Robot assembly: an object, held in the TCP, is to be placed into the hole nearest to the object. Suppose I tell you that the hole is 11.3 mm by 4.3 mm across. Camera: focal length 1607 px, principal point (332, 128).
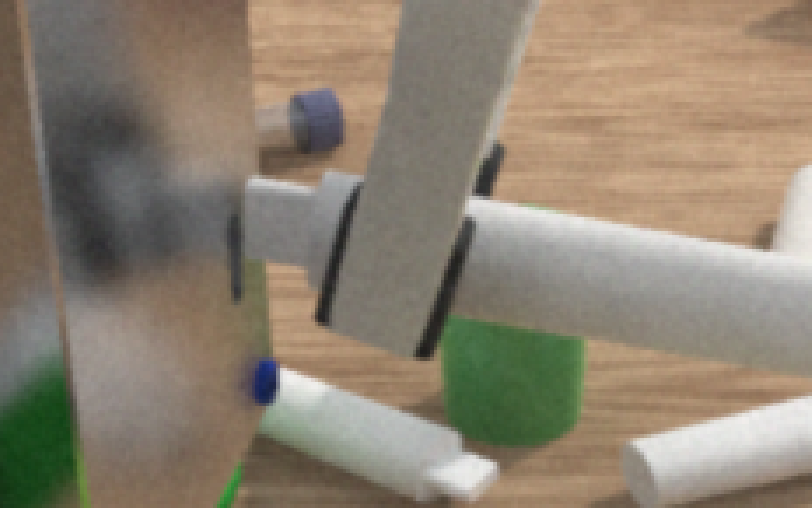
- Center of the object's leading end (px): (247, 217)
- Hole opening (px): (235, 259)
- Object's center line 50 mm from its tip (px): (693, 298)
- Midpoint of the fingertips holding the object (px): (397, 284)
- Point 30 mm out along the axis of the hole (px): (499, 281)
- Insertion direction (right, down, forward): [-0.97, -0.06, 0.25]
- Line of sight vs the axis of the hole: 72 deg
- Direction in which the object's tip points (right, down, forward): [-0.96, -0.16, 0.22]
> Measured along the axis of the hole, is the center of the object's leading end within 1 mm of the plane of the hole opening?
Yes
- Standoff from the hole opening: 0.6 mm
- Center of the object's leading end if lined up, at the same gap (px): (241, 259)
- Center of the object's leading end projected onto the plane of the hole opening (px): (242, 216)
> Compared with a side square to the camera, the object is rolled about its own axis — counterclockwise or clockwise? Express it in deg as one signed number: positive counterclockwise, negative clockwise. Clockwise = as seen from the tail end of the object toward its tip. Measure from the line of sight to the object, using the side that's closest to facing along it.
29
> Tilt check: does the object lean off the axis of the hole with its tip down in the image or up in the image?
Up
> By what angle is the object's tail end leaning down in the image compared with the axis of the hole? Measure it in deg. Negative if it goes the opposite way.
6
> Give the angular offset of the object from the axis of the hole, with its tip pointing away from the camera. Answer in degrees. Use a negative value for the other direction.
-2
